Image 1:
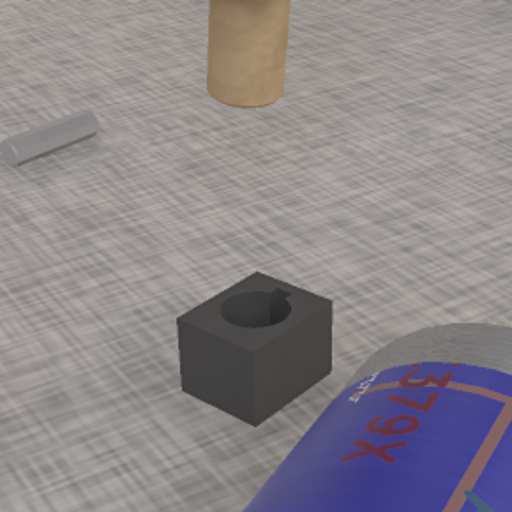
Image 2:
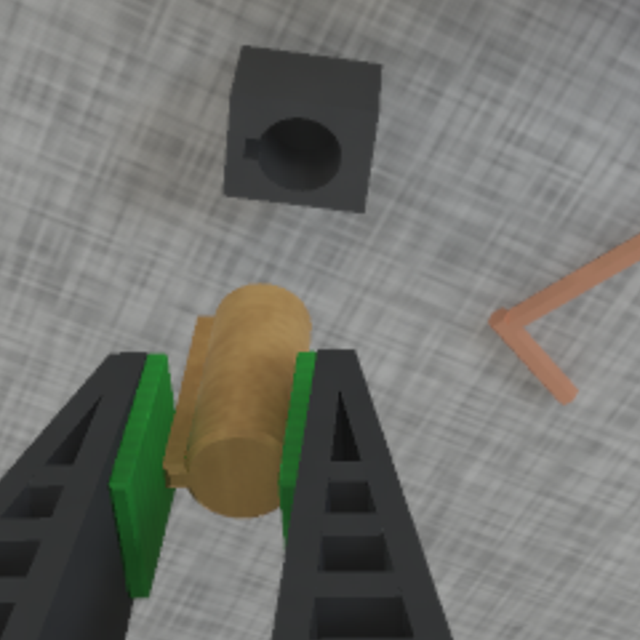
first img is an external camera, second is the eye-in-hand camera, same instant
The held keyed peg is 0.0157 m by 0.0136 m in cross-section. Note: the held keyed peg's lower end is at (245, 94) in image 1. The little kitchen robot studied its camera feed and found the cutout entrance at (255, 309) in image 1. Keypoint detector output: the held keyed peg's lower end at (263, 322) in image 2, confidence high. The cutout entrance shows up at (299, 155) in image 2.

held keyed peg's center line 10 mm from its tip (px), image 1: (248, 38)
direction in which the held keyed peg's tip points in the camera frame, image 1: [-0.05, 0.80, 0.60]
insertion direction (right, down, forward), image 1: [0.03, 0.84, 0.54]
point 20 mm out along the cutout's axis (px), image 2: (289, 222)
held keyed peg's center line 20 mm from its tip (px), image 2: (250, 403)
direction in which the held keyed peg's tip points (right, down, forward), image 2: [-0.03, -0.50, 0.86]
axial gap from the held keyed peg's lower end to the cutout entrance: 42.1 mm
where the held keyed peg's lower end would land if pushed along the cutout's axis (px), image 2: (287, 167)
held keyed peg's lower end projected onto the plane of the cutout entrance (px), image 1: (250, 301)
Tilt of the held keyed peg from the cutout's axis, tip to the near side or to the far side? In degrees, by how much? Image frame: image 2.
far side, 6°
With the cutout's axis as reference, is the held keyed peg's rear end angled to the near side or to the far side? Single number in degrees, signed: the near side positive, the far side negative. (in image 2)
6
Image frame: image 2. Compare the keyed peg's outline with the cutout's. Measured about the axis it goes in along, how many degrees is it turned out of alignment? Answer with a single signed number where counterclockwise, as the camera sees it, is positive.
+10 degrees
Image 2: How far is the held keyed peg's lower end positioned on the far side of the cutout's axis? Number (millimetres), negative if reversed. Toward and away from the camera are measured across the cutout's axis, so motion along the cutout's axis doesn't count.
2.7
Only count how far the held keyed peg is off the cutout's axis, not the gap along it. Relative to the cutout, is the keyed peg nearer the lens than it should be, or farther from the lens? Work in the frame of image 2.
Farther
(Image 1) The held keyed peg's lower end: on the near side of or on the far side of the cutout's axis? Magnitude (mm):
far side, 3.0 mm
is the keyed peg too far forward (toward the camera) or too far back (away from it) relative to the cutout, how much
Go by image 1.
too far back, 3.0 mm
